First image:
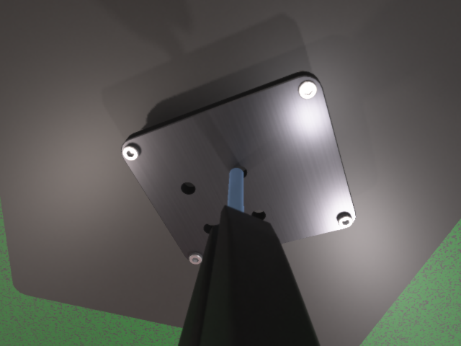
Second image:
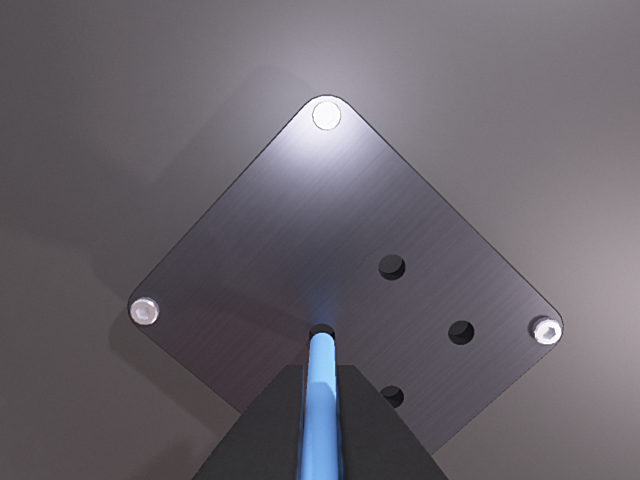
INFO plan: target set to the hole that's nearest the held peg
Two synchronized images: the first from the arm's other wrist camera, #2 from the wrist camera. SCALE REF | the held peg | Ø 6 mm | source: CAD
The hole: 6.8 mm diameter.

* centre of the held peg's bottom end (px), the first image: x=236, y=173
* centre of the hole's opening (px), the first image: x=239, y=172
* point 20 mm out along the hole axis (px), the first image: x=237, y=199
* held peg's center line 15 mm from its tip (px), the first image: x=235, y=193
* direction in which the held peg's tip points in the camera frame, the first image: [0.03, -0.52, 0.86]
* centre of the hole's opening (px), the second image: x=321, y=336
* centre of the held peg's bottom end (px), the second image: x=322, y=344
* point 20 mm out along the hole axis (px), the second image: x=322, y=373
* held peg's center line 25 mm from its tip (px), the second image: x=321, y=391
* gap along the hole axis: 2.1 mm
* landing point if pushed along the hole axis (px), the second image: x=322, y=340
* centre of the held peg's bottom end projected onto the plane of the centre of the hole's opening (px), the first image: x=236, y=171
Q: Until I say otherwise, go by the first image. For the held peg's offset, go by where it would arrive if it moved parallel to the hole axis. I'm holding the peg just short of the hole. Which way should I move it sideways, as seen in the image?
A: Right.
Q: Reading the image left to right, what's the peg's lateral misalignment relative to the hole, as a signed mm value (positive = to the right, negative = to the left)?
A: -1.2 mm
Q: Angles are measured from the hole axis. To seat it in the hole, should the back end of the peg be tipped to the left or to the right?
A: left
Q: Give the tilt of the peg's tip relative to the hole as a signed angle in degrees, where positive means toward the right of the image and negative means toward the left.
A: -2°
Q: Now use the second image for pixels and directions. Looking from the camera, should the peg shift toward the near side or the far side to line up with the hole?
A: Near side
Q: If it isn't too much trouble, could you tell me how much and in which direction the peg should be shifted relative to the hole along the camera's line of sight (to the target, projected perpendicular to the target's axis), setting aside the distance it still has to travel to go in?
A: 1.3 mm toward the camera
